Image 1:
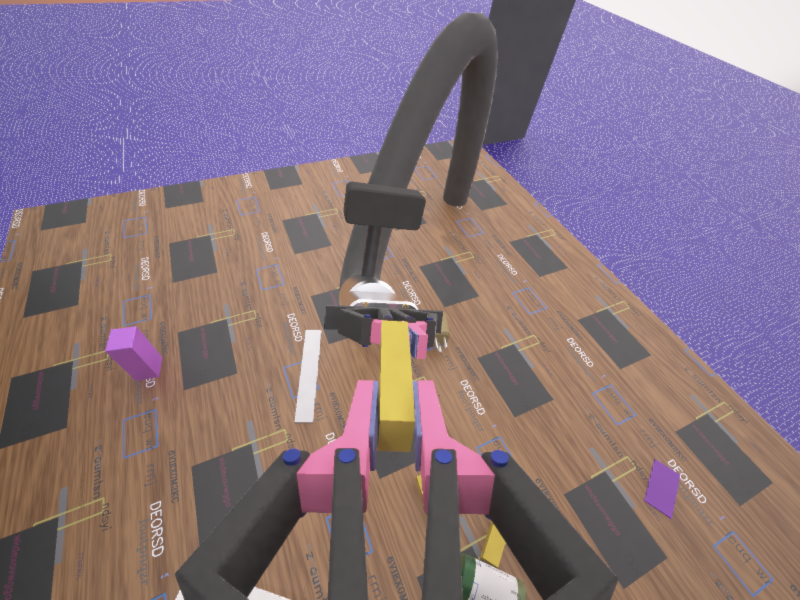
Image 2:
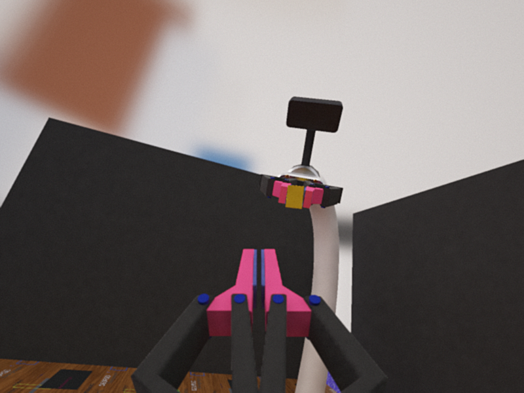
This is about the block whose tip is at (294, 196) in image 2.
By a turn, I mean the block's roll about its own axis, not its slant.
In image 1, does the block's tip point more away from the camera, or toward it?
away

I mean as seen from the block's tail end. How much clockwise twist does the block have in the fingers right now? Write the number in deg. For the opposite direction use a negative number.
4

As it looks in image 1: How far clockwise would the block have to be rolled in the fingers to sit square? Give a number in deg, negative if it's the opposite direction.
-4
